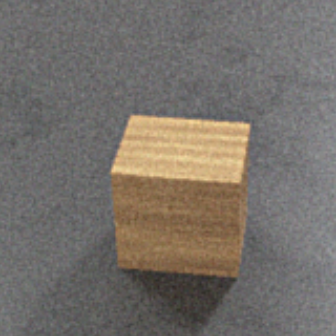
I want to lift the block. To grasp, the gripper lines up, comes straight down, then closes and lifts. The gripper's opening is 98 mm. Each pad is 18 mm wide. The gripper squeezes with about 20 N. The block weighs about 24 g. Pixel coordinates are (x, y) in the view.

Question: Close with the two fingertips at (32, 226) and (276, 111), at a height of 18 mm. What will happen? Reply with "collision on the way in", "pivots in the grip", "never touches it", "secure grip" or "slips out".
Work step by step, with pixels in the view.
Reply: Way in: clear.
The fingers overlap it by 19 mm from their tips.
They meet a corner or a slope.
That's too steep for friction to hold.
Answer: slips out
